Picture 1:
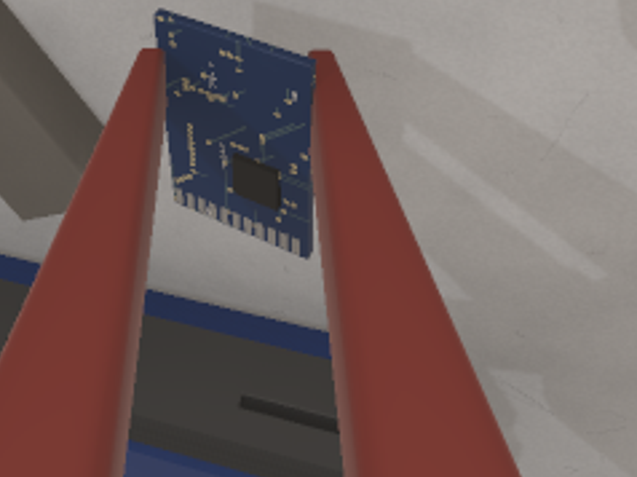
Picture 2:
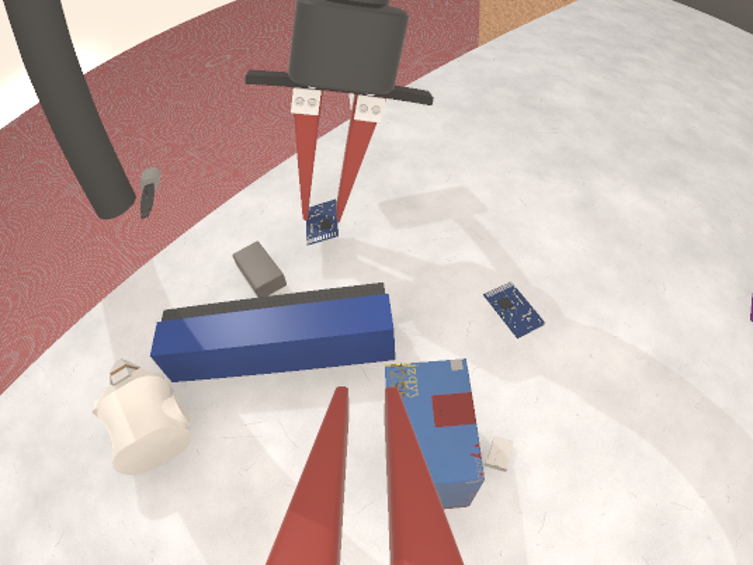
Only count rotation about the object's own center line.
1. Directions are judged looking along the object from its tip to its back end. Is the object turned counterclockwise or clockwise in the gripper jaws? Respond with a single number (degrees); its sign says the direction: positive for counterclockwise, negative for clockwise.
27
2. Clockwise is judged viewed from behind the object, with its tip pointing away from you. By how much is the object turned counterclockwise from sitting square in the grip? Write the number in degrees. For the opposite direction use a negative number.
-27
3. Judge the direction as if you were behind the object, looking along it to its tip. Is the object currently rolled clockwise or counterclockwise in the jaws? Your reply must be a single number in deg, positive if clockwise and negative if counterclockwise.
27
